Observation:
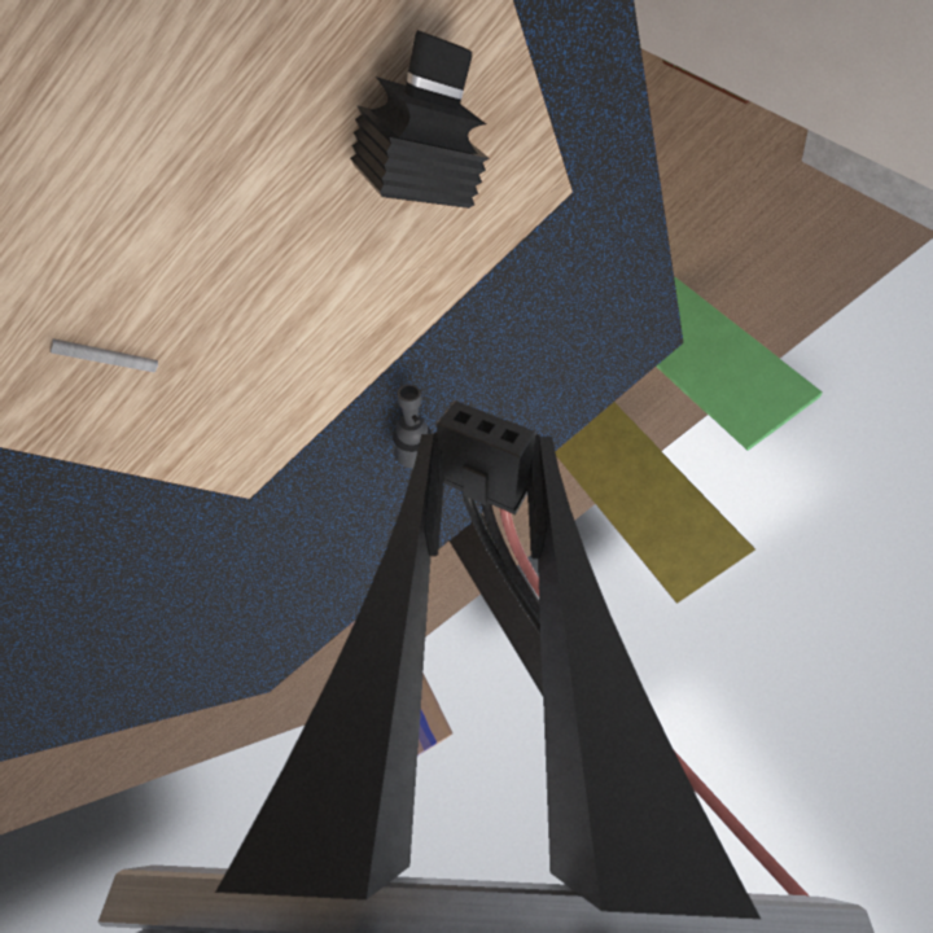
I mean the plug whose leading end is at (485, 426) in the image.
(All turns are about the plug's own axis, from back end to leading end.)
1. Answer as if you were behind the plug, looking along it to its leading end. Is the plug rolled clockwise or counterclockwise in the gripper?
counterclockwise
